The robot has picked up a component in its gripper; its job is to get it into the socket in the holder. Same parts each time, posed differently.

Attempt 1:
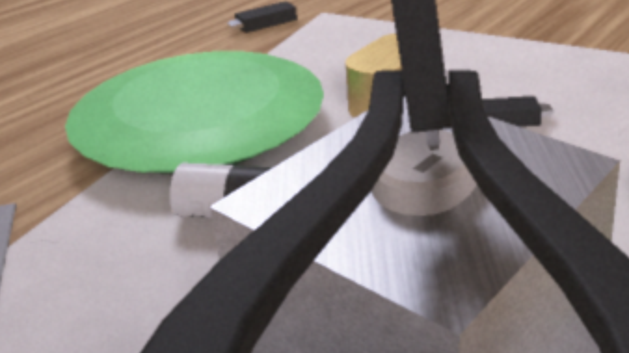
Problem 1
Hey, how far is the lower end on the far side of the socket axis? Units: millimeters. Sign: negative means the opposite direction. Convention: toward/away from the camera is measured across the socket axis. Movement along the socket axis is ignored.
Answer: 1.5
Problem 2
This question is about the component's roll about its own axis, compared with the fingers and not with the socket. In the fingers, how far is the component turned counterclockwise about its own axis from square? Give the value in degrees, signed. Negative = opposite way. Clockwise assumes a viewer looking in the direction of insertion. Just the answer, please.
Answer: -0.4
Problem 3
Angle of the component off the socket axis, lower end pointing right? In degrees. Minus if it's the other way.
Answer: 6.8
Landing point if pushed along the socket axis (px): [434, 159]
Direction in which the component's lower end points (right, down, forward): [0.13, 0.94, 0.32]

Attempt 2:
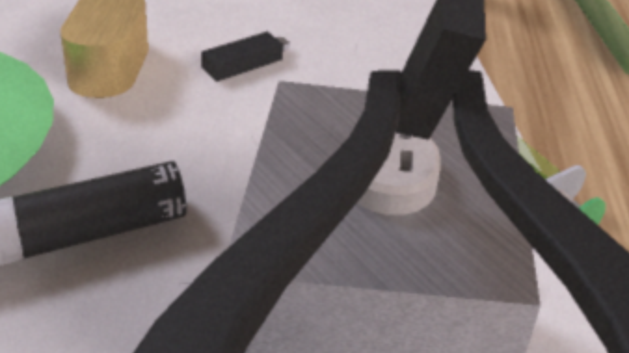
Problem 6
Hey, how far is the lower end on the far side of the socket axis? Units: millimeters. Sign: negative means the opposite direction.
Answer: 1.1
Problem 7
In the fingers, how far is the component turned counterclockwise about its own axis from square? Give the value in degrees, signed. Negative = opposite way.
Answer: -1.2
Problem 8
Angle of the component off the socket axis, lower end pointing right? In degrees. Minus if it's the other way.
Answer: -12.5
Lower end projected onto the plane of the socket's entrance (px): [398, 156]
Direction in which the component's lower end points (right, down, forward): [-0.32, 0.65, 0.69]

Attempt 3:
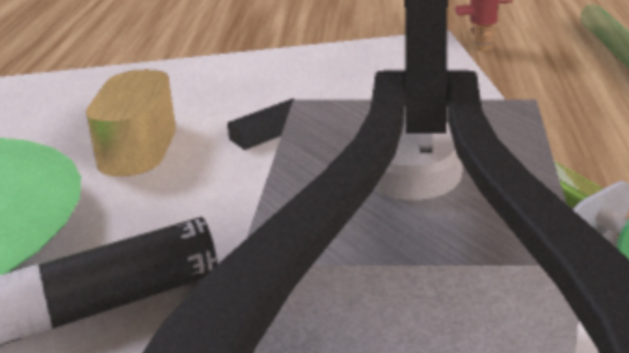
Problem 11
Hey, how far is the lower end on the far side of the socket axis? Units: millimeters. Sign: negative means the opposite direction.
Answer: 0.0
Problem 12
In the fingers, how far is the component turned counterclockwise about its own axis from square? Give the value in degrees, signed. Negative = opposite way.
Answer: 0.0
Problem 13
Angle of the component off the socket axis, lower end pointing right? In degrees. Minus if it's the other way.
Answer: 0.0
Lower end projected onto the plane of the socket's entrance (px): [426, 144]
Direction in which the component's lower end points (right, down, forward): [0.00, 0.92, 0.40]

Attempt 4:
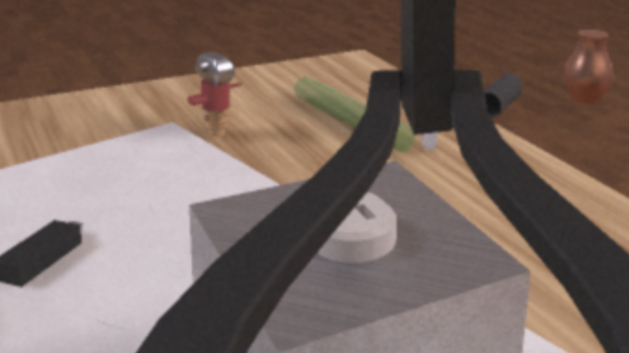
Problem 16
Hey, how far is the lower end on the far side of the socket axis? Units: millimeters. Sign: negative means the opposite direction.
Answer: -19.6
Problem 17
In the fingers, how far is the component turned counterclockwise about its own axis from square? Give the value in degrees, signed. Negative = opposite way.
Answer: 12.7
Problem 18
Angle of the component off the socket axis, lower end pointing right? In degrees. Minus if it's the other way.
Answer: 2.9
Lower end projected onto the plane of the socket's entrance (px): [420, 258]
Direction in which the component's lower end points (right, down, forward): [0.00, 0.92, 0.40]

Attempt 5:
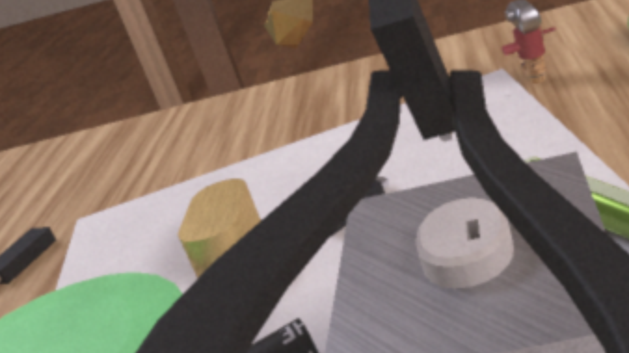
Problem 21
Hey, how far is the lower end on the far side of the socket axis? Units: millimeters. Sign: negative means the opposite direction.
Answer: 4.3
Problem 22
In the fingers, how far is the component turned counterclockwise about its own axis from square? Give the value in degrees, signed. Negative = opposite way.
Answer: 5.5
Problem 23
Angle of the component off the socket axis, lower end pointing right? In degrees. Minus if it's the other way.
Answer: 5.6
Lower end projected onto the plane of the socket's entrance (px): [471, 218]
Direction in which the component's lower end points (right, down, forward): [0.30, 0.70, 0.65]

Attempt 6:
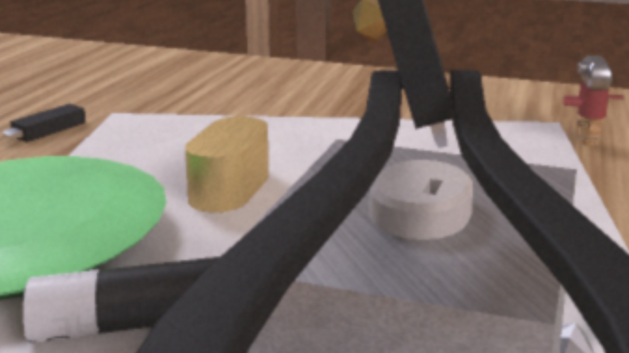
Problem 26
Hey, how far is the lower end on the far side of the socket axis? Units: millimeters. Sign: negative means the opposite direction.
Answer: 0.9
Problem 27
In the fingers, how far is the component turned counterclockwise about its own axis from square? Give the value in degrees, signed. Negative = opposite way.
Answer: -0.6
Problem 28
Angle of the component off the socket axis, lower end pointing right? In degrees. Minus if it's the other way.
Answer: 17.8
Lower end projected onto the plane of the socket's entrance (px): [441, 185]
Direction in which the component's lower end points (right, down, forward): [0.27, 0.95, 0.16]
